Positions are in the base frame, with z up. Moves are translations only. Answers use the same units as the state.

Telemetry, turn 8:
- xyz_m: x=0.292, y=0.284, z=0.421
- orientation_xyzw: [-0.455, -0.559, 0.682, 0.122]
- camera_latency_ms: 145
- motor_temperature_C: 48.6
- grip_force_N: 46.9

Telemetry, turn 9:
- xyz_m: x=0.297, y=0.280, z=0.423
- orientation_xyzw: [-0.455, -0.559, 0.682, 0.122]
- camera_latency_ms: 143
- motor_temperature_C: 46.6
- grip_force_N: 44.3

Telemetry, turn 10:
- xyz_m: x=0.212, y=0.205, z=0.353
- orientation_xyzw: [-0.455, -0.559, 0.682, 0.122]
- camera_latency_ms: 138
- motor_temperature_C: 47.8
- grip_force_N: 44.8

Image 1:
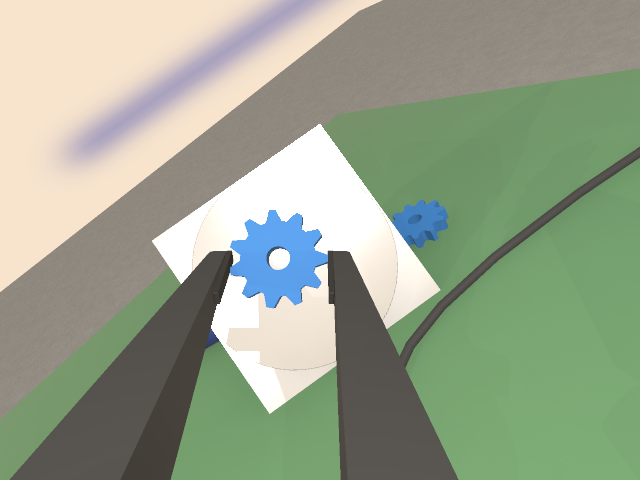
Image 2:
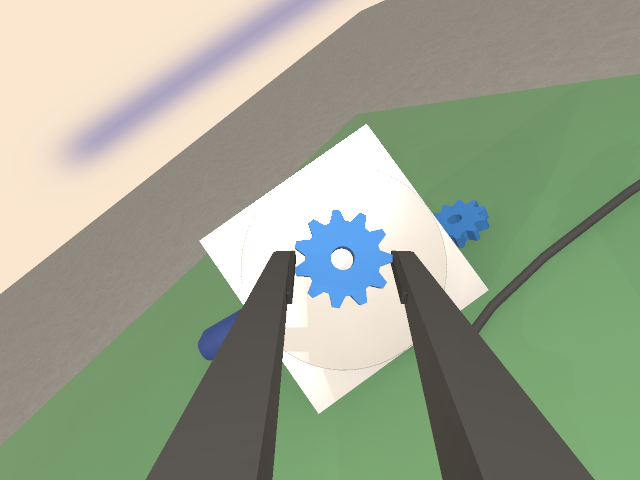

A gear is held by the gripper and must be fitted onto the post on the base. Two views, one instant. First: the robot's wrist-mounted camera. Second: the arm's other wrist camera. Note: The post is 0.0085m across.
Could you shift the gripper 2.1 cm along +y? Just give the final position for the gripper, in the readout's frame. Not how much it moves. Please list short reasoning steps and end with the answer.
Now at x=0.212, y=0.205, z=0.353
Move by x=0.000, y=0.021, z=0.000
x: 0.212 + 0.000 = 0.212
y: 0.205 + 0.021 = 0.226
z: 0.353 + 0.000 = 0.353
Answer: x=0.212, y=0.226, z=0.353
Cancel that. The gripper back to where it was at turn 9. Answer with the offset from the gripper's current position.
x=0.085, y=0.075, z=0.070
